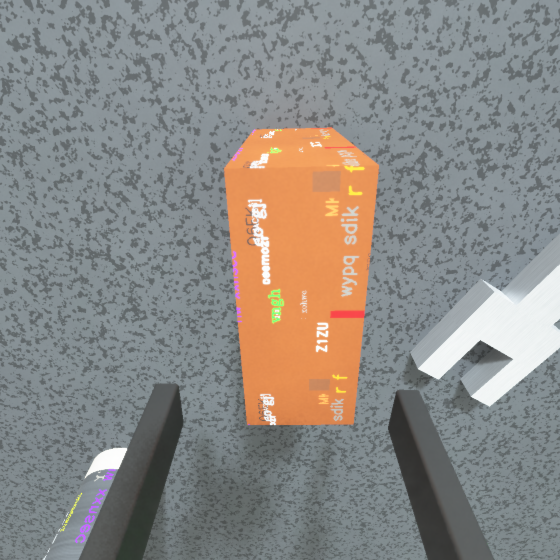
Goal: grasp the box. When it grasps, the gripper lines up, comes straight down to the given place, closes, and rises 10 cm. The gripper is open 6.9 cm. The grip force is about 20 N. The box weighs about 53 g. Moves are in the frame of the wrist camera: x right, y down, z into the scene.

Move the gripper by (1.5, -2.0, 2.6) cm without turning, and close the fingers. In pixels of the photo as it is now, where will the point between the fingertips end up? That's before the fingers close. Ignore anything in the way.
(323, 334)

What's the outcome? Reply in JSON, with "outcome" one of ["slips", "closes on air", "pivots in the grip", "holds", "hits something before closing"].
{"outcome": "holds"}
